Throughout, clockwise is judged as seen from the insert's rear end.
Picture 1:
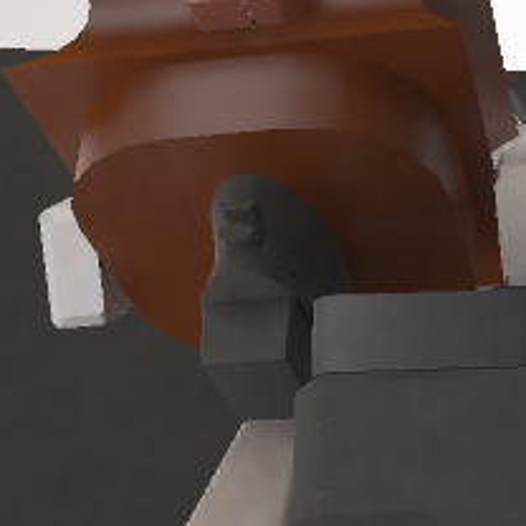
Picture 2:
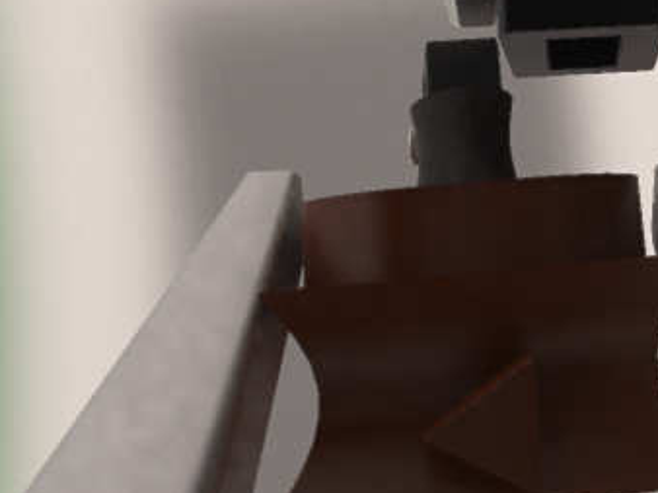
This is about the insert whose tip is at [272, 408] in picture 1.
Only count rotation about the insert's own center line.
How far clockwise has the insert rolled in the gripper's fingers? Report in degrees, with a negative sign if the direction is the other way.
4
